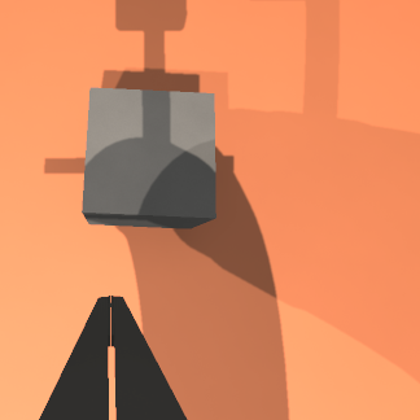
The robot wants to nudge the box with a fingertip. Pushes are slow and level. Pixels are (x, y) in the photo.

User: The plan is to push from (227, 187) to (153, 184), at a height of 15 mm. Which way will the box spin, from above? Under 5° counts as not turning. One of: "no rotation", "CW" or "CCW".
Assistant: CW
